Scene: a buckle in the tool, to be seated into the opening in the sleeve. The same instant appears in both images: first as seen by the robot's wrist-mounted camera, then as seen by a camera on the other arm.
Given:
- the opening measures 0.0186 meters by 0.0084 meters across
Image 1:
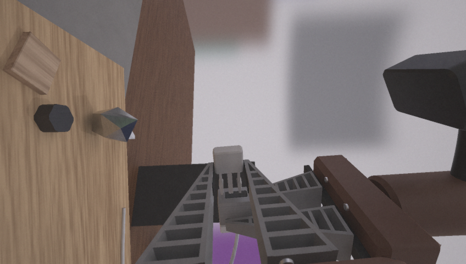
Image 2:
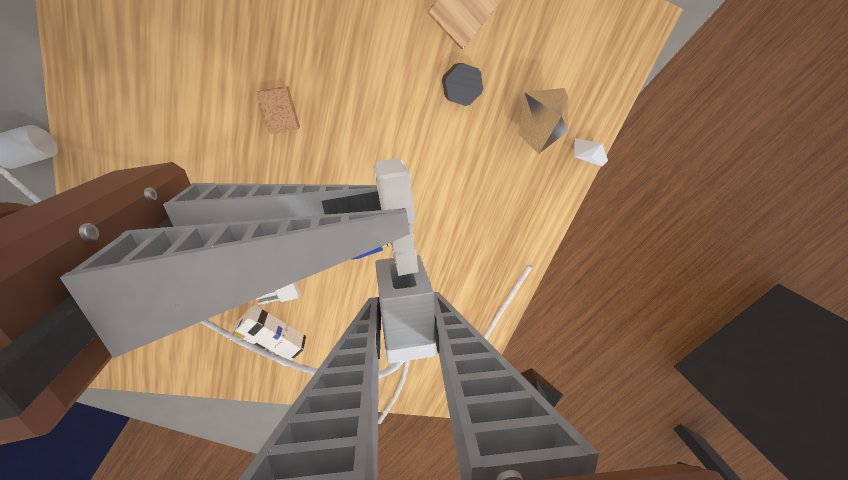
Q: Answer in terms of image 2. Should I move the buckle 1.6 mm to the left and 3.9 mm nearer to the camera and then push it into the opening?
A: Not yet. Tilt the buckle's rear end 4° to the right, pivoting on its tip. Then make that move, and slide it straight in.
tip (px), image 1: (230, 190)
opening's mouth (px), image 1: (235, 194)
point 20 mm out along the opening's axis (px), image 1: (234, 172)
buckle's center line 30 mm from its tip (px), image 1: (228, 158)
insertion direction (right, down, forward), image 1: [0.06, 0.94, 0.34]
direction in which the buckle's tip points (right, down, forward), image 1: [0.06, 0.91, 0.41]
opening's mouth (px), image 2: (402, 274)
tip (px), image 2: (405, 263)
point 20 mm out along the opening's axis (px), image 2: (398, 226)
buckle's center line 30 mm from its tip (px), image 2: (393, 189)
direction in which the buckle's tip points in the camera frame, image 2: [0.12, 0.89, 0.44]
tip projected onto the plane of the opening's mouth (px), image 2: (405, 269)
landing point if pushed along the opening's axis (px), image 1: (230, 193)
